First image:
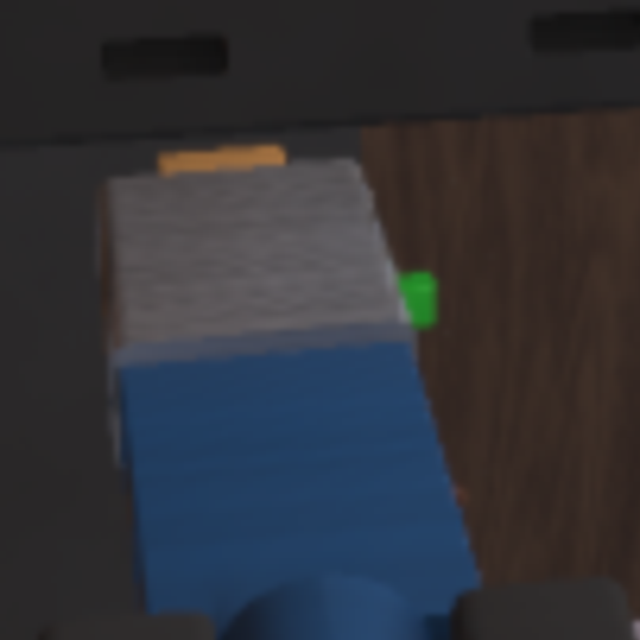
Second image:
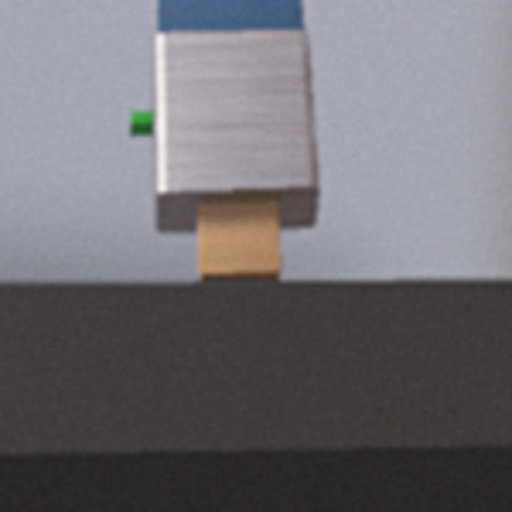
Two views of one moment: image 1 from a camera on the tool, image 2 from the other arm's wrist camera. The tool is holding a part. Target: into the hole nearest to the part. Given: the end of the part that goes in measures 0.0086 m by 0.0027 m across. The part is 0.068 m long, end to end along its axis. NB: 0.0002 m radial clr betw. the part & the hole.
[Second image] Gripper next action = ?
Shift the part 3.3 mm right and 2.3 mm towards the camera. Then guide it straight in.
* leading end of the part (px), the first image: [219, 167]
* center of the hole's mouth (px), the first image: [165, 58]
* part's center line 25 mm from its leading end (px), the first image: [258, 363]
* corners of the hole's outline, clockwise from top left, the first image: [102, 41], [226, 34], [227, 74], [103, 81]
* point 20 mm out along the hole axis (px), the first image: [179, 196]
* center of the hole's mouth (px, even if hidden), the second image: [274, 377]
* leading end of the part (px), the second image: [240, 278]
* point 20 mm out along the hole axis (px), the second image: [269, 197]
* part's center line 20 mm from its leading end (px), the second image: [233, 116]
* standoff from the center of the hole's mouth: 12.0 mm
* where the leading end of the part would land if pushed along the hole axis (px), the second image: [240, 391]
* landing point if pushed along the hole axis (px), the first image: [209, 86]

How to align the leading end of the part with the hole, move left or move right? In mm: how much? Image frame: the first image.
3.0 mm left

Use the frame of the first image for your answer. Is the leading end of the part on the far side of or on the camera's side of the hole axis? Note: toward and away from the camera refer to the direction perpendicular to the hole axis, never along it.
far side

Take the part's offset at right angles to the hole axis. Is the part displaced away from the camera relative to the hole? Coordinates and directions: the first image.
Yes
